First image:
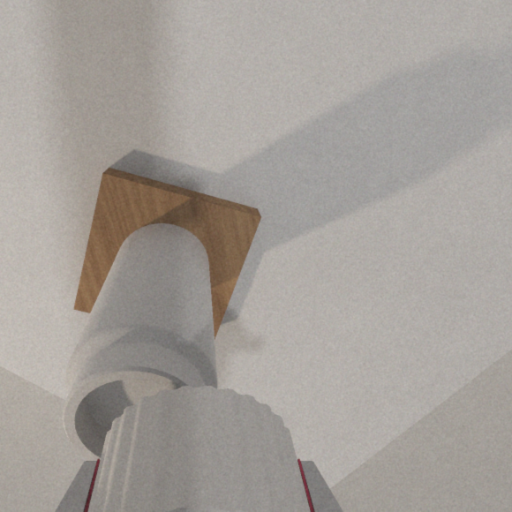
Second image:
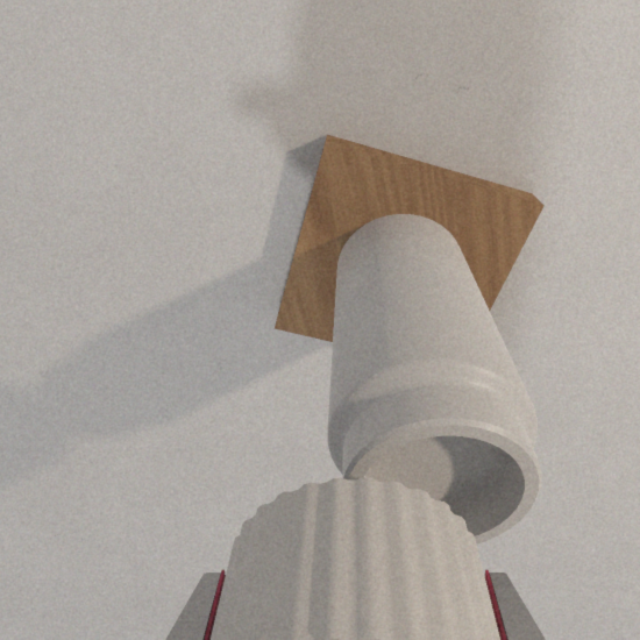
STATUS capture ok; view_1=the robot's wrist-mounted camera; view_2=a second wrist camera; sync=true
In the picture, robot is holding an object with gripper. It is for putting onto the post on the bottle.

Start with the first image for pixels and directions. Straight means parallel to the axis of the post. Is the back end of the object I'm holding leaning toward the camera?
No.
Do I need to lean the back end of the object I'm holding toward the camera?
Yes.
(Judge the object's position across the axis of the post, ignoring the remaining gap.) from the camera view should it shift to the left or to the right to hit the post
to the left
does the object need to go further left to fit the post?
yes
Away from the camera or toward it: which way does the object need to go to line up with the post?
away
